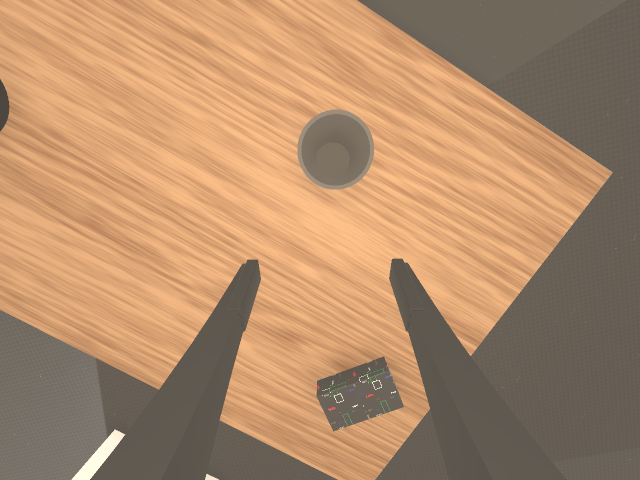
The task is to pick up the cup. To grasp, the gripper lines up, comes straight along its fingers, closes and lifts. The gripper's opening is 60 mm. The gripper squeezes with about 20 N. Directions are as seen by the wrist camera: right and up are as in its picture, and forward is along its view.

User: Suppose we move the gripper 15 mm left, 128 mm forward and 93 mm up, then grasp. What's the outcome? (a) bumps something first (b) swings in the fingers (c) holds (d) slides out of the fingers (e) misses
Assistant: c

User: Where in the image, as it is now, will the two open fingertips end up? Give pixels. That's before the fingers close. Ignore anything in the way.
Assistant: (273, 154) and (338, 153)

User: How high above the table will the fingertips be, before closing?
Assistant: 66 mm

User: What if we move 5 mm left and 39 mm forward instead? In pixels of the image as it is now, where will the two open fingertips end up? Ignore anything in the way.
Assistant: (265, 262) and (364, 261)

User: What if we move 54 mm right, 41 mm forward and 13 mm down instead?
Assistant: (363, 283) and (462, 283)

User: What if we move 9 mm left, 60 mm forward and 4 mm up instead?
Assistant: (266, 253) and (354, 253)

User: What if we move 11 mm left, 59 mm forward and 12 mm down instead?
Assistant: (262, 277) and (350, 277)
